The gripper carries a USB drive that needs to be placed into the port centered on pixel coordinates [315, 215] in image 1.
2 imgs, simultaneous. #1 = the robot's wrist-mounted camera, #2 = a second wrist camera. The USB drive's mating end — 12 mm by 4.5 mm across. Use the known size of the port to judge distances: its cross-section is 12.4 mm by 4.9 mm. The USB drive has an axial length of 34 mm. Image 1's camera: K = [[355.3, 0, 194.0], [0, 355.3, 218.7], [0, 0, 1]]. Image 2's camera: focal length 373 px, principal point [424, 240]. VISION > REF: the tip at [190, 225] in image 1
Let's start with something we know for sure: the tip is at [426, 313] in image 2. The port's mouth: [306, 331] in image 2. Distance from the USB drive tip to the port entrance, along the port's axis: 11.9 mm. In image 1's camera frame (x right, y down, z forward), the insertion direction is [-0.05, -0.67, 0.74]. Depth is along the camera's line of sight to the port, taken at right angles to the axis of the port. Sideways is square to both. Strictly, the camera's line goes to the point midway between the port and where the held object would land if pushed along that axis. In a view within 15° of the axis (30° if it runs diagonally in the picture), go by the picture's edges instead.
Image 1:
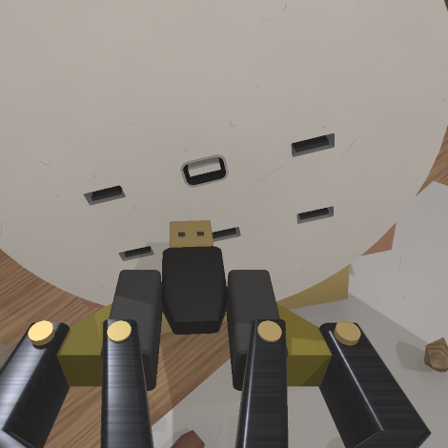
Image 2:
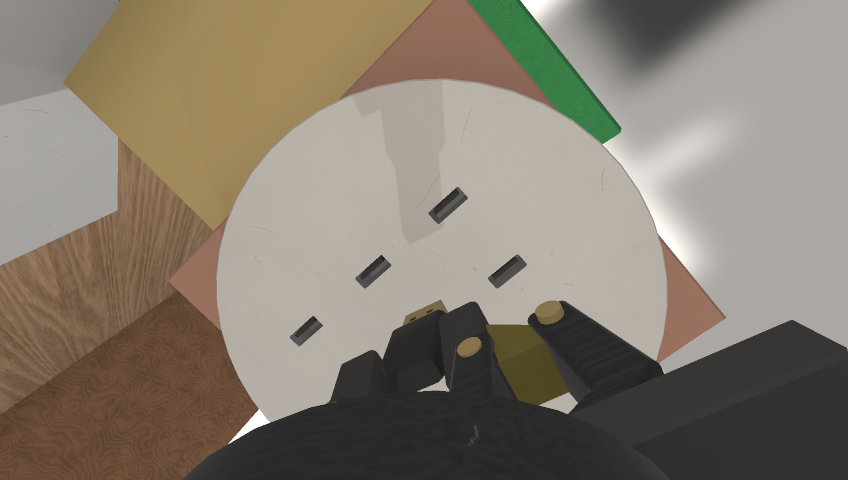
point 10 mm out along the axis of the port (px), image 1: [324, 235]
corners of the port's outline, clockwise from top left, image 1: [296, 213], [333, 205], [333, 216], [297, 224]
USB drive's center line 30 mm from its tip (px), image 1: [195, 314]
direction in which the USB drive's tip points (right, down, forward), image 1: [-0.05, -0.69, 0.73]
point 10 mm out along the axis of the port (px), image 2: [294, 346]
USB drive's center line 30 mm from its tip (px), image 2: [416, 369]
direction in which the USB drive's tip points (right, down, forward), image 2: [0.08, -0.21, 0.97]
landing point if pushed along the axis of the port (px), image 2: [428, 298]
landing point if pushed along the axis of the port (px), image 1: [188, 200]
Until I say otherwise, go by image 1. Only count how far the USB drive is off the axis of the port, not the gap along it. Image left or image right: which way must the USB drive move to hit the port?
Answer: Image right
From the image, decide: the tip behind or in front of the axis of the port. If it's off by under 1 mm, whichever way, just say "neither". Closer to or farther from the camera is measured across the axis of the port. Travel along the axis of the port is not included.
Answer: in front
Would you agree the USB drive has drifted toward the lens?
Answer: Yes
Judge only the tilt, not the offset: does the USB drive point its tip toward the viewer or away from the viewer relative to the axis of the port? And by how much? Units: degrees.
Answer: toward, 1.4°
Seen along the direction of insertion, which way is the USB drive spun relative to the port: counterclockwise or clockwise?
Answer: It's spun clockwise.
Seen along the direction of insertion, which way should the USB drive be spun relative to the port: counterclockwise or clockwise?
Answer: It should be spun counterclockwise.
